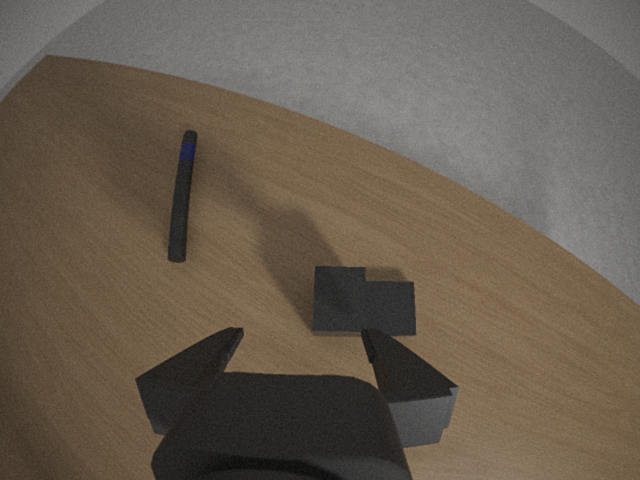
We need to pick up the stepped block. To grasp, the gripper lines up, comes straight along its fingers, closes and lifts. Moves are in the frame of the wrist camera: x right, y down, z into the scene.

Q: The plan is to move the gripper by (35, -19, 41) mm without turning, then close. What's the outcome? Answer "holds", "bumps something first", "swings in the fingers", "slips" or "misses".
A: holds

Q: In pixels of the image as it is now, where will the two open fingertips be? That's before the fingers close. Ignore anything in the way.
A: (307, 288) and (402, 287)

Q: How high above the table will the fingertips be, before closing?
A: 24 mm

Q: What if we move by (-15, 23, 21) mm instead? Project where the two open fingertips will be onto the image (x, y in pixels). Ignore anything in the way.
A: (231, 352) and (332, 355)

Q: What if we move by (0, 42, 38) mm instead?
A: (260, 369) and (352, 371)

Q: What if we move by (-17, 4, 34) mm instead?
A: (233, 320) and (329, 323)

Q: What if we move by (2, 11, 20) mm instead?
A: (256, 337) and (360, 338)

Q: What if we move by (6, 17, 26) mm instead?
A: (263, 344) and (363, 344)

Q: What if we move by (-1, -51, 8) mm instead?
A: (243, 241) and (359, 241)

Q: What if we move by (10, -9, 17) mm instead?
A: (265, 310) and (373, 310)

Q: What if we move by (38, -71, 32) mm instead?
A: (310, 211) and (410, 212)
